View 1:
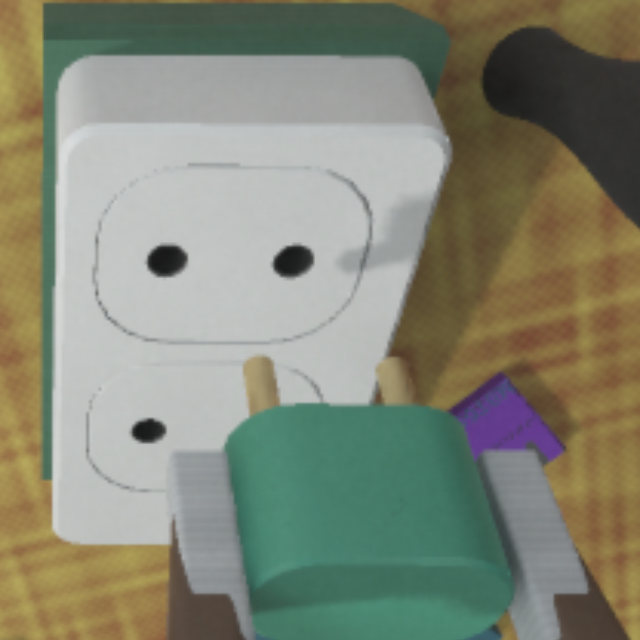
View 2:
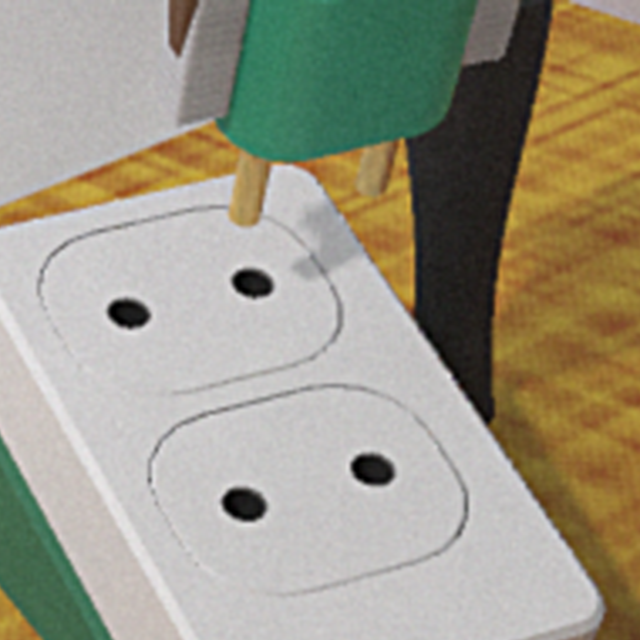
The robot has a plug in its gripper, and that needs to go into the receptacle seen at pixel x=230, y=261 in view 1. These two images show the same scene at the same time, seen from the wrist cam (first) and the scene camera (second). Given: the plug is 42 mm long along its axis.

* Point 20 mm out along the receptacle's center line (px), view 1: (245, 350)

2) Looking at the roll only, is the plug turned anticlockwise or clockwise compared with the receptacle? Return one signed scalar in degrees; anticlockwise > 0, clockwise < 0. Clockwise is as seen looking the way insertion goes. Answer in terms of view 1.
0

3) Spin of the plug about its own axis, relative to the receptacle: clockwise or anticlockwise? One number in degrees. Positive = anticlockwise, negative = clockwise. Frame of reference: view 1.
0
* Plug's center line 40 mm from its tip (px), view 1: (373, 592)

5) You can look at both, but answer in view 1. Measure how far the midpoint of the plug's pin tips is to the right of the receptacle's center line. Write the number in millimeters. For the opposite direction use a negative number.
10.2

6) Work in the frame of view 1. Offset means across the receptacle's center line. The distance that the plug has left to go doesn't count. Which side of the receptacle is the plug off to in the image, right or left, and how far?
Right, 10.2 mm

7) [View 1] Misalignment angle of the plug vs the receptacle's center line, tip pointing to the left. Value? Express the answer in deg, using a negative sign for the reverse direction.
-1
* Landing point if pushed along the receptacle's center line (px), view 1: (305, 286)
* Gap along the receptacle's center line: 17.9 mm
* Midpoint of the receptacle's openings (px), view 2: (191, 298)
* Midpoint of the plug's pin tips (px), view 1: (324, 365)
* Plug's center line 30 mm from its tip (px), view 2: (349, 20)
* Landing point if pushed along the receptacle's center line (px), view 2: (284, 301)

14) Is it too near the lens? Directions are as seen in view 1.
No

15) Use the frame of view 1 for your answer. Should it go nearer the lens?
Yes
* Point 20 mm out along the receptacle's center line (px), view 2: (212, 187)
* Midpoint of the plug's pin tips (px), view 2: (307, 203)

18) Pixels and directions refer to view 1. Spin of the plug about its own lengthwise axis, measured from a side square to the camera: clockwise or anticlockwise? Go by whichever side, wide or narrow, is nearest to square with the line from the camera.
Clockwise
